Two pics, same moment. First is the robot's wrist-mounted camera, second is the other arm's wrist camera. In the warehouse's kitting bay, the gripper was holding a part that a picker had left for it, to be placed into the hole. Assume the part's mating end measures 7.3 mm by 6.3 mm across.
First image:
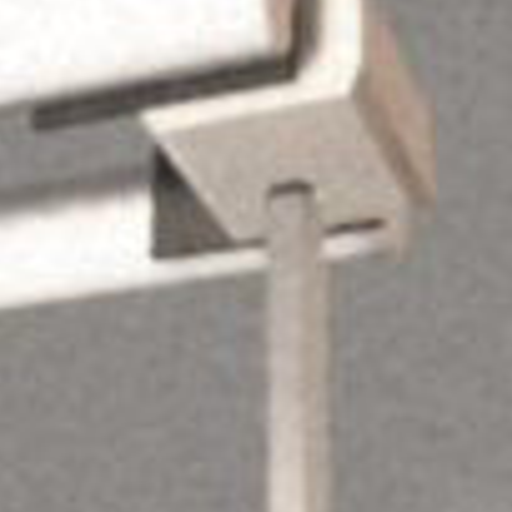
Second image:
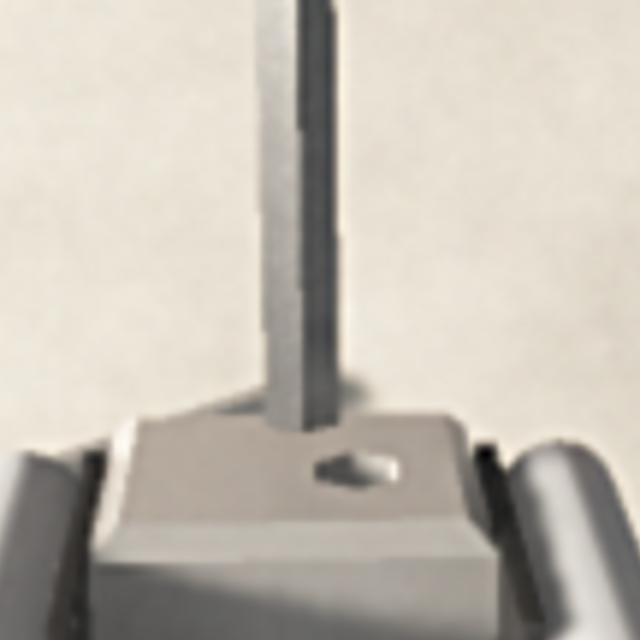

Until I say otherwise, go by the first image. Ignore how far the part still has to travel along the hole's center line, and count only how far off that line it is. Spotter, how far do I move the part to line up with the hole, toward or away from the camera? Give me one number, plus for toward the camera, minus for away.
-4.5 mm

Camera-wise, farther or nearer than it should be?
Nearer

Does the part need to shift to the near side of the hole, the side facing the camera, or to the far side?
far
